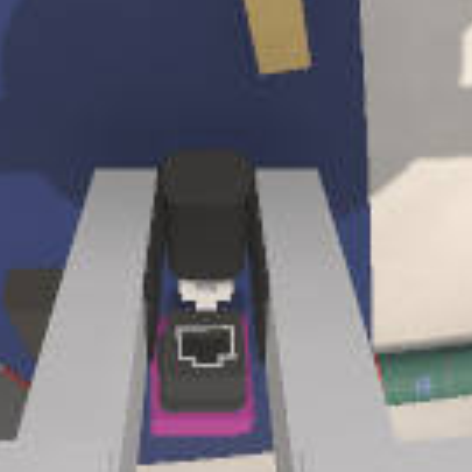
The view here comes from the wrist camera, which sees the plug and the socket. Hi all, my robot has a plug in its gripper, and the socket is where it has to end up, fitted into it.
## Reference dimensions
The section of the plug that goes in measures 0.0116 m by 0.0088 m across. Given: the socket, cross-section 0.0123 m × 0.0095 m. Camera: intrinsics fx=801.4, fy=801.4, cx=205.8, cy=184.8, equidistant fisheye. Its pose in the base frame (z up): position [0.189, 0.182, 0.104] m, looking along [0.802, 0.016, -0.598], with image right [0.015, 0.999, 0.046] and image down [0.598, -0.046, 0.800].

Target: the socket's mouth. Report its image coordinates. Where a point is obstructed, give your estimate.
(206, 342)
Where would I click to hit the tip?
(206, 289)
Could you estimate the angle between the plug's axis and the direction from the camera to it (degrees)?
28.8°
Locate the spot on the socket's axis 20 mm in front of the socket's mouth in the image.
(211, 304)
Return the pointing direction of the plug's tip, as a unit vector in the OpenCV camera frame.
[0.00, 0.59, 0.81]
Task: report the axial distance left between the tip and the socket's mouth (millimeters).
15.6 mm
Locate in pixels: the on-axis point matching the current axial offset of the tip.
(210, 313)
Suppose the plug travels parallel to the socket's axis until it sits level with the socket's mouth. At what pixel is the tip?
(202, 319)
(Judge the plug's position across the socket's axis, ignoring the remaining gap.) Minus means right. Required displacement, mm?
-1.8 mm
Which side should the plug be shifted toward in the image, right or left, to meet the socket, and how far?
Right, 1.8 mm
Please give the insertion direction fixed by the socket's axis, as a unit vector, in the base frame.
[1.00, -0.08, 0.00]
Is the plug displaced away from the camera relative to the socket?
Yes
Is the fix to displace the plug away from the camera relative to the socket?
No
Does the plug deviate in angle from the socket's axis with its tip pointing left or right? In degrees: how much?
right, 3.7°
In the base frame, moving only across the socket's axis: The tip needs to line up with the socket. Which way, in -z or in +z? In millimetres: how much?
+z, 6.4 mm
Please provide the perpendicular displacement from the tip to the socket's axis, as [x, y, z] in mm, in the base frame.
[0.1, 0.7, 6.4]
